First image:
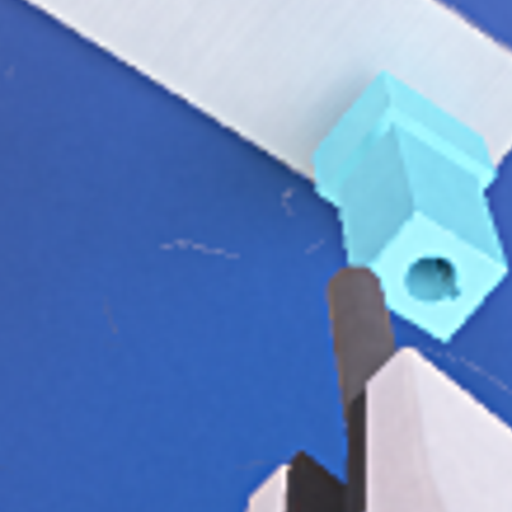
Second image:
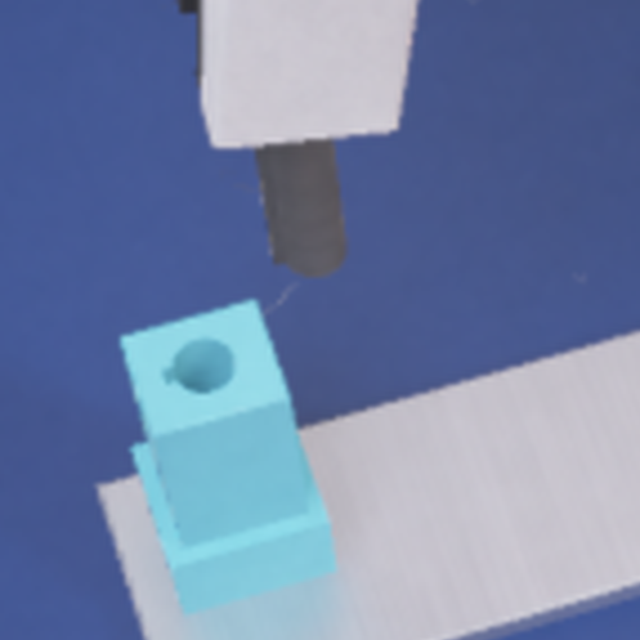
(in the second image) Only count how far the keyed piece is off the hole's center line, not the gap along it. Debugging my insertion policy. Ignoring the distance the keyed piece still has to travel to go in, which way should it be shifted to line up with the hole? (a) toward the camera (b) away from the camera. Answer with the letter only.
a

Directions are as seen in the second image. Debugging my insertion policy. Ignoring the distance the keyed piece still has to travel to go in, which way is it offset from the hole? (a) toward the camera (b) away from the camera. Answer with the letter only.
b

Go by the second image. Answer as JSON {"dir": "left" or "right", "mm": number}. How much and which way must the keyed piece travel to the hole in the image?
{"dir": "left", "mm": 14.5}

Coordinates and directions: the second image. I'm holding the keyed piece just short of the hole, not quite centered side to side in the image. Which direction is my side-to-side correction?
Leftward.

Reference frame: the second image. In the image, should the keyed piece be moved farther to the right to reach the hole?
No
